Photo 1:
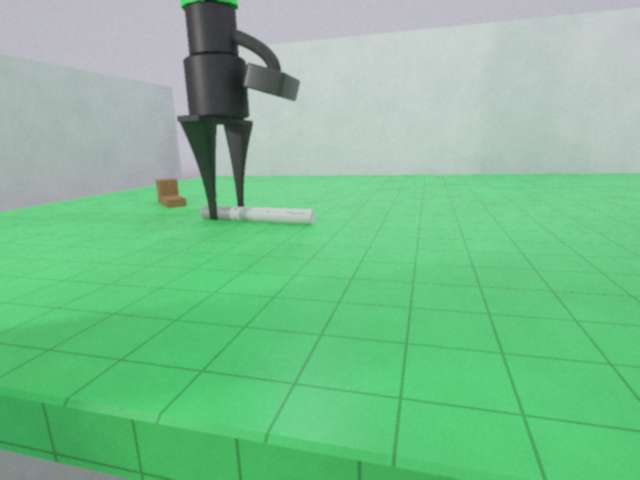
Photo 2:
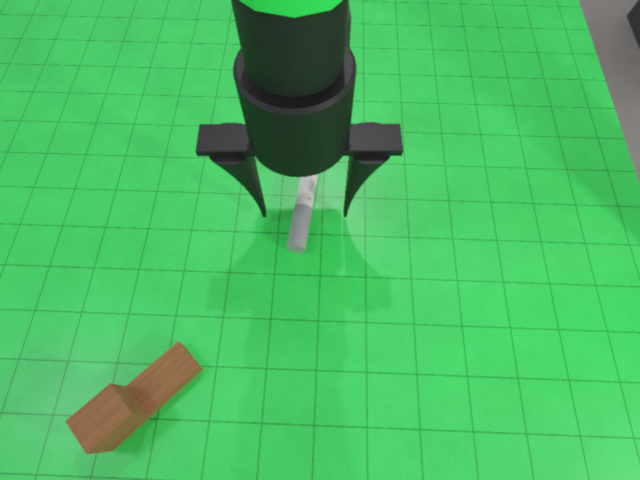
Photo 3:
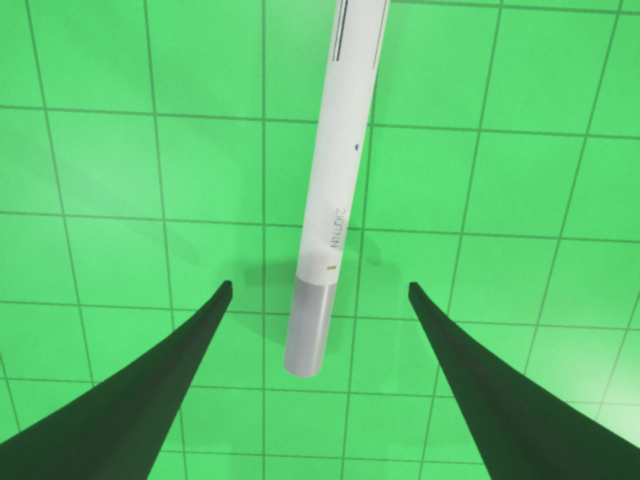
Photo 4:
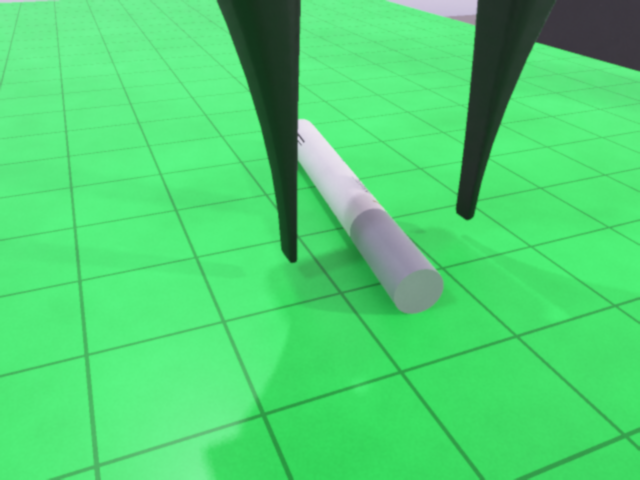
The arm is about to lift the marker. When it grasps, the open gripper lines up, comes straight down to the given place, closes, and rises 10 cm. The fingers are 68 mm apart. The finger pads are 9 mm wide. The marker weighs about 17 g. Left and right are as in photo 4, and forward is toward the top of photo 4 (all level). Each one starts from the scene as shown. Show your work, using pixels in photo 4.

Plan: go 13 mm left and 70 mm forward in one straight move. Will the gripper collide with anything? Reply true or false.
Path of the gripper's tip: (382, 235) to (340, 158)
Height above the table: 8 mm to 8 mm
Nothing is in the way.
Answer: false

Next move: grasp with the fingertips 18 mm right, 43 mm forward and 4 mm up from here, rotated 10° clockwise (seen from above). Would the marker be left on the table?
Open fingertips: (338, 184) and (491, 168)
Their height above the table: 12 mm
Way in: a finger hits the marker at (336, 173).
Answer: Yes

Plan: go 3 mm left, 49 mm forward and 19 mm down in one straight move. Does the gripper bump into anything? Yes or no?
Path of the gripper's tip: (382, 235) to (361, 216)
Height above the table: 8 mm to -11 mm
After 22 mm, a finger hits the table at (284, 241).
Answer: Yes

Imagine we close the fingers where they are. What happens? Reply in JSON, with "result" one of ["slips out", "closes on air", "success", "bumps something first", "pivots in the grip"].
Open fingertips: (293, 256) and (460, 216)
Their height above the table: 8 mm
Way in: clear.
The fingers overlap it by 8 mm from their tips.
Width at the pads: 16 mm
Once gripped, the pads press on it about 5° from head-on.
Weight: about 17 g
Center of mass: (344, 193), 35 mm horizontally from the middle of where it's gripped
The pads can hold that.
Answer: {"result": "success"}

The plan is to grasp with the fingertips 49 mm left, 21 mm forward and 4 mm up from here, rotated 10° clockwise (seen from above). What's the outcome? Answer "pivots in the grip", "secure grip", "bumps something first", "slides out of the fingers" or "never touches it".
Open fingertips: (156, 208) and (334, 189)
Their height above the table: 12 mm
Way in: a finger hits the marker at (337, 177).
Answer: bumps something first
